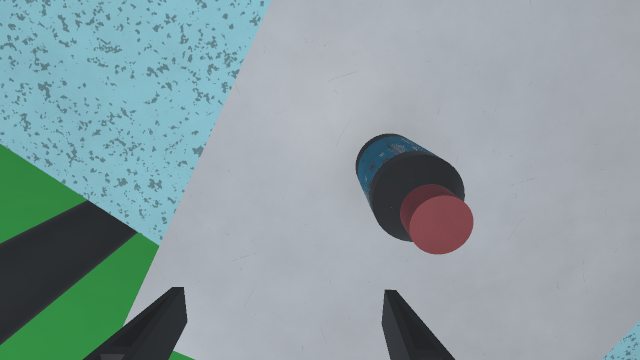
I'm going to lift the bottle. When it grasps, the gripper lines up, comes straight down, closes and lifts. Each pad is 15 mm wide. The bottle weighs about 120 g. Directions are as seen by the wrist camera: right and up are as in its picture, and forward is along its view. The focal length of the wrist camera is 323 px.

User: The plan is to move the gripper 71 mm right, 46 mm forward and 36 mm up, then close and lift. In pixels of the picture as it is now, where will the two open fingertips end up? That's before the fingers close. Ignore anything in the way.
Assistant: [365, 196] and [505, 199]

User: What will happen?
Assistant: It's held firmly, and lifts cleanly.
